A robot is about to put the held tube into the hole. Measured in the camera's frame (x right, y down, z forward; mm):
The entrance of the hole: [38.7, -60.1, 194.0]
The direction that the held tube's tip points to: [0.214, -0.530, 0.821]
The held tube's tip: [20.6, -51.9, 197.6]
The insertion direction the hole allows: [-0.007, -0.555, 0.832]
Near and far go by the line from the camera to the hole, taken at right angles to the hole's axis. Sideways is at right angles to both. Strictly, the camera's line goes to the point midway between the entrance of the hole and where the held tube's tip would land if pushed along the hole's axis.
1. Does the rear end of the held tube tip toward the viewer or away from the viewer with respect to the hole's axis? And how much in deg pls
7 degrees toward
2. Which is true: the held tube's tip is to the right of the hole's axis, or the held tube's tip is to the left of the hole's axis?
left
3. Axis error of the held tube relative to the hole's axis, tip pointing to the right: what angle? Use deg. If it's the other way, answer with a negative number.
11
